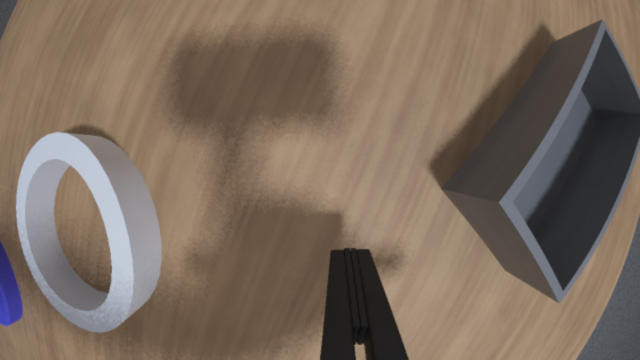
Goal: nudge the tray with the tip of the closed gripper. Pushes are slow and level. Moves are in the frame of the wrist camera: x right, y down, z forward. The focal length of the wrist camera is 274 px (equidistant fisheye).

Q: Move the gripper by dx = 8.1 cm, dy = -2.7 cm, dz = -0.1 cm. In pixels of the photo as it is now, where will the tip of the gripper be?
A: (545, 174)

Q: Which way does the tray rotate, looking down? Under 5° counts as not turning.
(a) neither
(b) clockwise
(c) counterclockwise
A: a

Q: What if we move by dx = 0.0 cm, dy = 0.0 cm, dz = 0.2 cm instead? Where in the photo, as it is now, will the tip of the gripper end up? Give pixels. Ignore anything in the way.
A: (348, 256)

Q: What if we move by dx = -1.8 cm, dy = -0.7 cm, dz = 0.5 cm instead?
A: (294, 233)

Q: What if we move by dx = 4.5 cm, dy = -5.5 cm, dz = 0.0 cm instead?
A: (469, 97)
